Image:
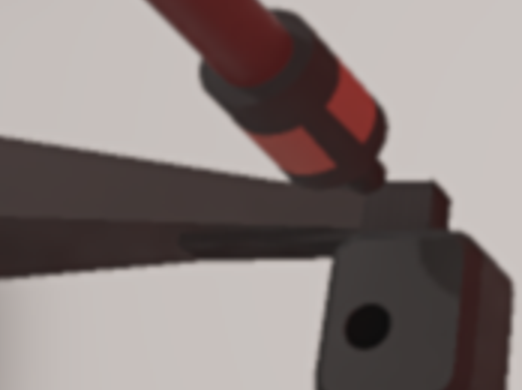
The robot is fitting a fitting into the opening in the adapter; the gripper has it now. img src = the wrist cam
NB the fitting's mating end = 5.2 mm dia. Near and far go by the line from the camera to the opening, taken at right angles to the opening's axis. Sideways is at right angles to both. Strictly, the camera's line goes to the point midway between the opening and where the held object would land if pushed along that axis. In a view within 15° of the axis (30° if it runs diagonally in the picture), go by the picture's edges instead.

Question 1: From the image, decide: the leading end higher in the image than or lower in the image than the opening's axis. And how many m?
Higher, 0.015 m
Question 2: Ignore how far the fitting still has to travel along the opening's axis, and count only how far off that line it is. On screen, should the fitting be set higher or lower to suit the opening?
lower
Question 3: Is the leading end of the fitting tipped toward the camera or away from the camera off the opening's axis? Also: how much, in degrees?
Toward, 5°
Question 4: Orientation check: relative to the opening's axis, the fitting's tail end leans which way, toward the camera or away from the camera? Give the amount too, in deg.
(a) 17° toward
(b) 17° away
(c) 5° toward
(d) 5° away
d
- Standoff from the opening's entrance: 0.003 m
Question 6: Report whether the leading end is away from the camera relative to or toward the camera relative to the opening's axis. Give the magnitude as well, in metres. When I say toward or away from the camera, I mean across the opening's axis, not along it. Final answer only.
Away, 0.012 m
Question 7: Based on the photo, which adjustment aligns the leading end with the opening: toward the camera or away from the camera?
Toward
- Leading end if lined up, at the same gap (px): (358, 320)
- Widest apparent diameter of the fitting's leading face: 42 px
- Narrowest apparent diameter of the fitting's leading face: 32 px
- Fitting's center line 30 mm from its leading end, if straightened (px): (240, 57)
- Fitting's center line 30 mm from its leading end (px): (235, 33)
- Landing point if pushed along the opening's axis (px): (378, 185)
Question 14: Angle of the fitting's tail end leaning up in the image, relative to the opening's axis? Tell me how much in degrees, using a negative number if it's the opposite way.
3
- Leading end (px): (369, 177)
